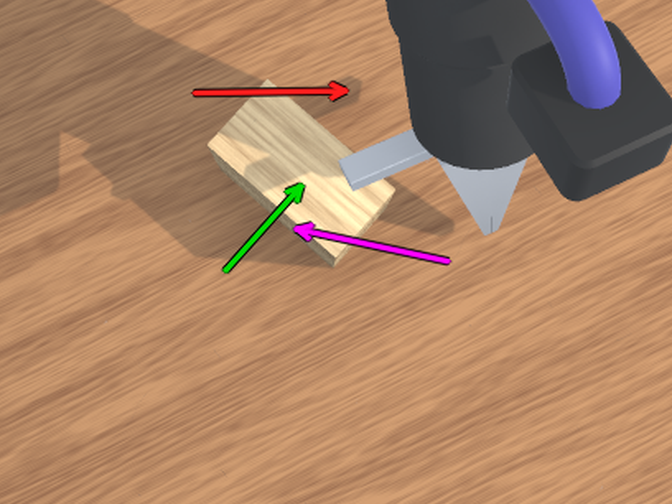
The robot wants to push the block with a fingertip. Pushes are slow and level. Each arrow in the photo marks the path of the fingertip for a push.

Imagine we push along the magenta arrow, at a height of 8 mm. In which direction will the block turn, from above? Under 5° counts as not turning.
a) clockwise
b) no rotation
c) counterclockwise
a
